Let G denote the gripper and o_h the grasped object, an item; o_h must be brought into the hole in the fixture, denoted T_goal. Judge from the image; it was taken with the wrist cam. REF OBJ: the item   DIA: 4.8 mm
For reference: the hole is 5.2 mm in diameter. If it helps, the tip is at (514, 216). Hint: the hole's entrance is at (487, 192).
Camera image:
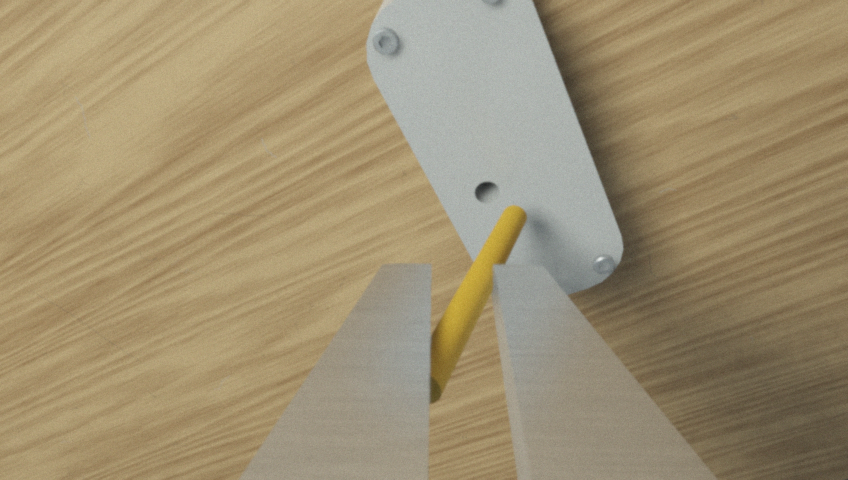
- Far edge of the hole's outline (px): (488, 203)
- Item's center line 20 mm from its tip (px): (488, 265)
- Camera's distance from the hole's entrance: 12.5 cm
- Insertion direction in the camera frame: [0.06, -0.56, 0.83]
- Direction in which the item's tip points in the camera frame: [0.34, -0.44, 0.83]
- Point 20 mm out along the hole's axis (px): (489, 248)
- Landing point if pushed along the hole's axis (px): (512, 196)
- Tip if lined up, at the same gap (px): (488, 212)

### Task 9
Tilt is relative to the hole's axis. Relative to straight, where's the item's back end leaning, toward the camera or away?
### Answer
It's leaning toward the camera.

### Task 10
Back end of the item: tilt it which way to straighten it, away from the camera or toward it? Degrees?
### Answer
Away from the camera, 9°

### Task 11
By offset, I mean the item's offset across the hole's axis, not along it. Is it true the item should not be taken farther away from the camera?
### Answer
Yes

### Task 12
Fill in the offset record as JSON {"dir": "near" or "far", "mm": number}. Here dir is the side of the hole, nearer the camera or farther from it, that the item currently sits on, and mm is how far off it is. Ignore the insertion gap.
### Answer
{"dir": "far", "mm": 1.5}

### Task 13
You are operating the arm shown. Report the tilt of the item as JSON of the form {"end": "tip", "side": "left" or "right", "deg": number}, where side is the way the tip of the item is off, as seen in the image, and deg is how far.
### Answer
{"end": "tip", "side": "right", "deg": 15}

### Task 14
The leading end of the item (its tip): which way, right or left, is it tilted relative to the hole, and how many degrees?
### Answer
Right, 15°
